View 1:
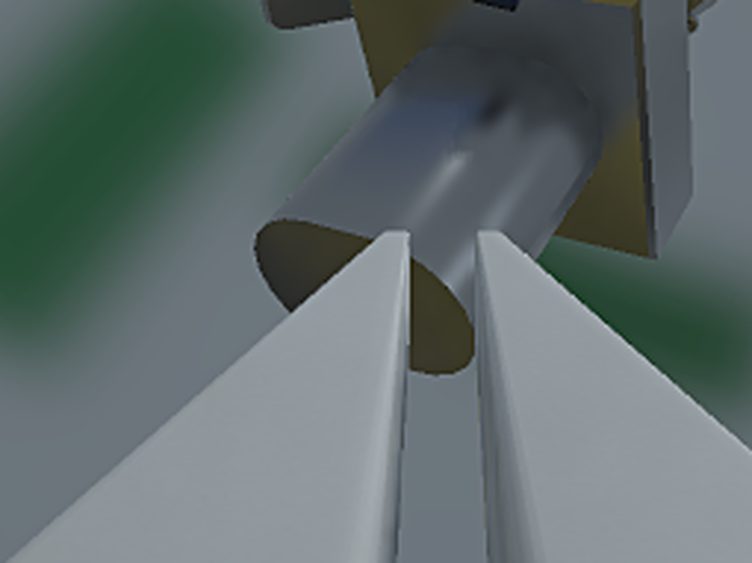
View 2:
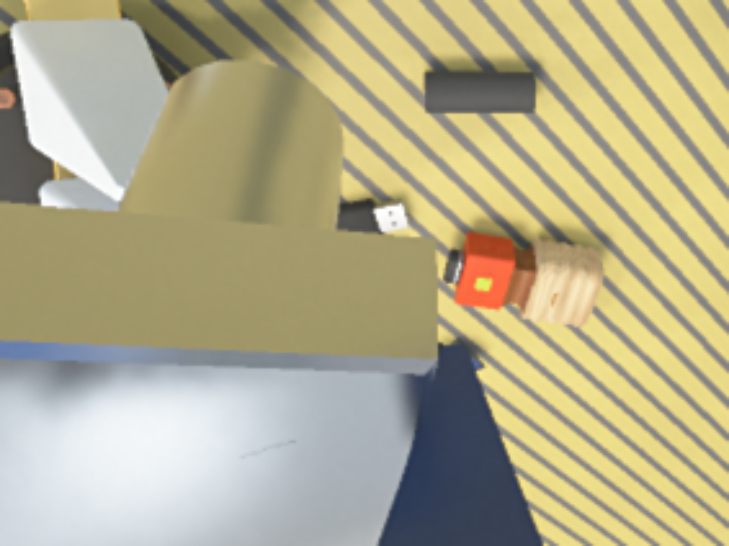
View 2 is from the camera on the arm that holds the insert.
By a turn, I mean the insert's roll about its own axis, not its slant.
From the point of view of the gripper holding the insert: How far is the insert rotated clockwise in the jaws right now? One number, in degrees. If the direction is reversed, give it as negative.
13.8
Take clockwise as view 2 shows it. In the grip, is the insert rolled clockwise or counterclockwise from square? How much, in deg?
13.8 degrees clockwise
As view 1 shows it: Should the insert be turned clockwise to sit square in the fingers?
yes
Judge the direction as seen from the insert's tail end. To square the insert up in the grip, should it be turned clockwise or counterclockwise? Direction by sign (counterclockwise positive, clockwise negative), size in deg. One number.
13.8
